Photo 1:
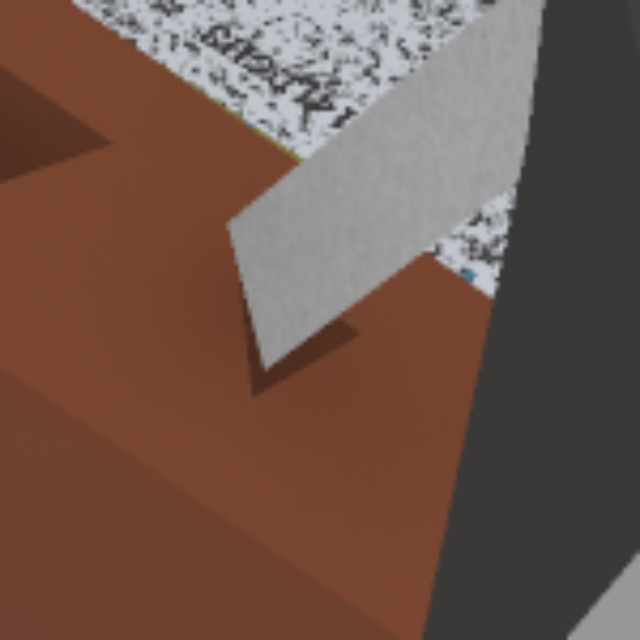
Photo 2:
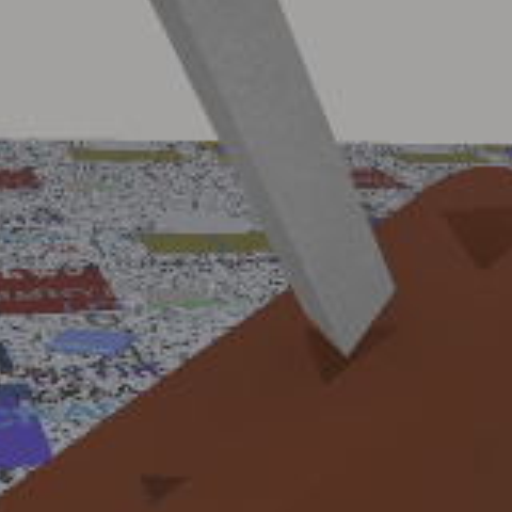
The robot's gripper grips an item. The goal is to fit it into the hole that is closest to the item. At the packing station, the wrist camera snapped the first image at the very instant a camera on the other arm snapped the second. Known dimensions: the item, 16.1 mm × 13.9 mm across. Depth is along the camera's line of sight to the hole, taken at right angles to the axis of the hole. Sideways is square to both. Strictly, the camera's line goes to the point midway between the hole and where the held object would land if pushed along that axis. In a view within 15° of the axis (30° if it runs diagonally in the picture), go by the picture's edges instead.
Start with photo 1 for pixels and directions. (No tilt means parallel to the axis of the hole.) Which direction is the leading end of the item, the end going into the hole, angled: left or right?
left
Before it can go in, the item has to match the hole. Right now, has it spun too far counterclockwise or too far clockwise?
counterclockwise
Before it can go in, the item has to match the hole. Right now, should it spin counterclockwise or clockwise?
clockwise
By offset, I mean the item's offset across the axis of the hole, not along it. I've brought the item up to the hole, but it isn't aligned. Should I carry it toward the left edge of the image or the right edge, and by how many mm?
The right edge, 2.8 mm
